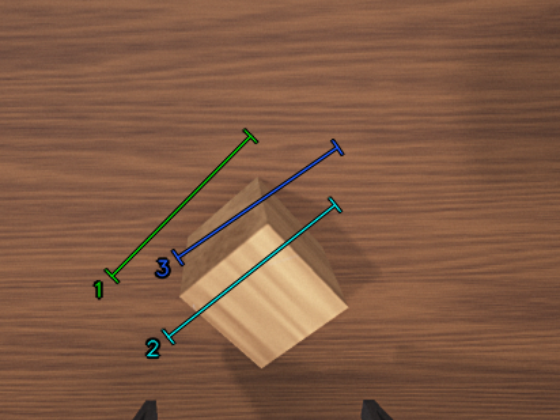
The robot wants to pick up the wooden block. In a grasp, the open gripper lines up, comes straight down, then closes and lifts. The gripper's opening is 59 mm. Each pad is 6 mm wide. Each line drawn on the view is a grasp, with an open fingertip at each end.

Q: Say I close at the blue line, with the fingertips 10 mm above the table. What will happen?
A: It's held firmly, and lifts cleanly.
